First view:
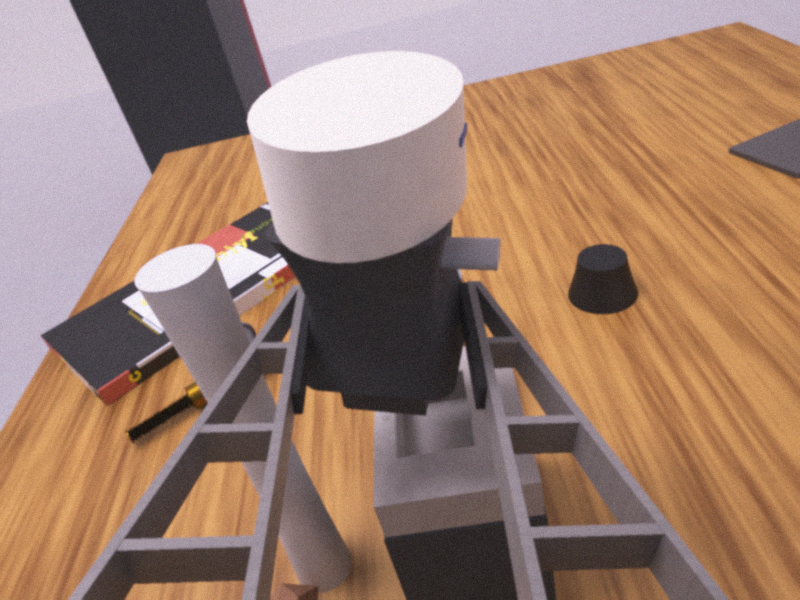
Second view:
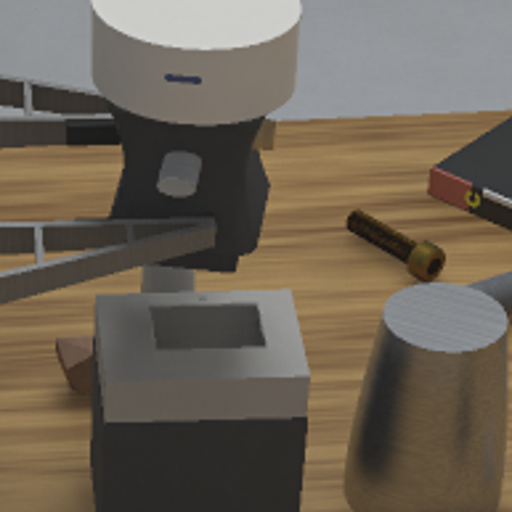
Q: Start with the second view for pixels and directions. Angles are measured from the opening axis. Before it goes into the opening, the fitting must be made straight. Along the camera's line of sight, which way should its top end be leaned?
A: Away from the camera

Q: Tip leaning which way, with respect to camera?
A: Away from the camera.

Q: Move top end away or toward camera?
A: away

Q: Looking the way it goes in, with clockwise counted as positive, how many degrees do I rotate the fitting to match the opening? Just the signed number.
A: -14

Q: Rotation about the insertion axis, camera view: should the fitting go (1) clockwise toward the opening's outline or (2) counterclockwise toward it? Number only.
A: 2

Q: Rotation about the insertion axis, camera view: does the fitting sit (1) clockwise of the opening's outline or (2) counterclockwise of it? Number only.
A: 1

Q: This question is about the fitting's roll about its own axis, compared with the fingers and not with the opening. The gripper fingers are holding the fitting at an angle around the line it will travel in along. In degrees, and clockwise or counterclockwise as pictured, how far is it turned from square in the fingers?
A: 14 degrees, clockwise

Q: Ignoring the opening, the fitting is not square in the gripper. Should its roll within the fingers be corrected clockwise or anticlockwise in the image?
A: Anticlockwise

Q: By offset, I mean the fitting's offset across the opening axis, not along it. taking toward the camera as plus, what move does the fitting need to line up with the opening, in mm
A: +5 mm

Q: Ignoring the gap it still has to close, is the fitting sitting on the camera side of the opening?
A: No

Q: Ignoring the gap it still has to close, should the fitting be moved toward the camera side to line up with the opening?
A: Yes

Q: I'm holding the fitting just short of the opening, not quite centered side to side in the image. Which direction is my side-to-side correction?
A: Rightward.

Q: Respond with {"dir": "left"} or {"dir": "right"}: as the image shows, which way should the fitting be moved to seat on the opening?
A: {"dir": "right"}
